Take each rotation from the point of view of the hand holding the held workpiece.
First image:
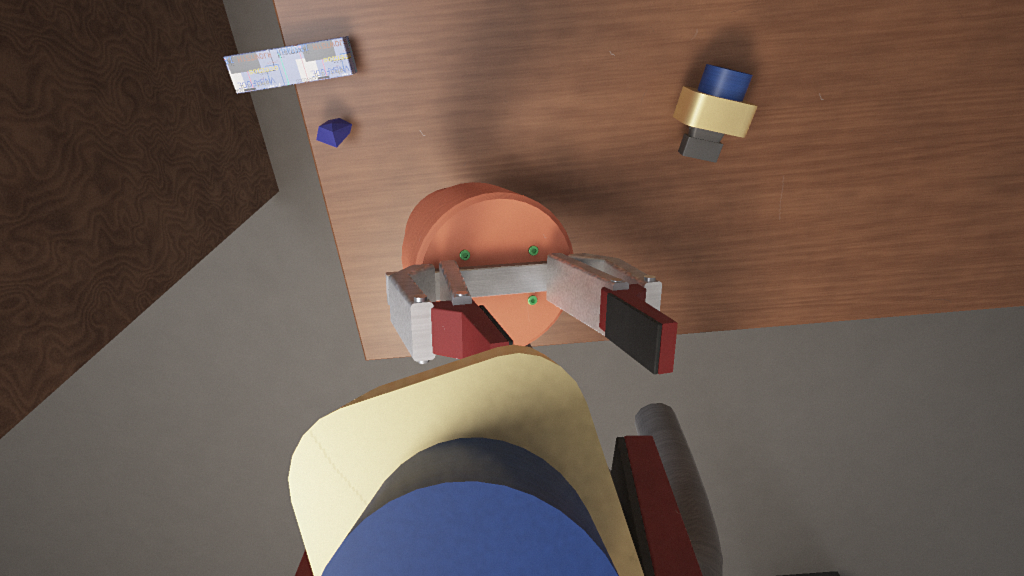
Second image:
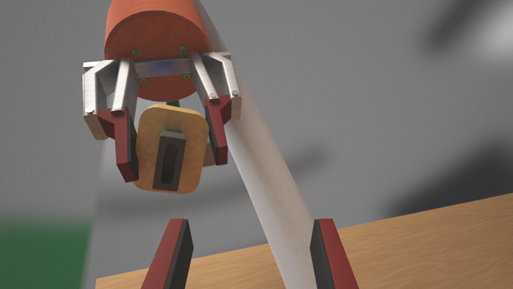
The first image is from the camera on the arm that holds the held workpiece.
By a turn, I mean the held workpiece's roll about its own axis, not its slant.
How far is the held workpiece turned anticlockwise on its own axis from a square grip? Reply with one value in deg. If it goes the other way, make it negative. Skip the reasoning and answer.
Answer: 18
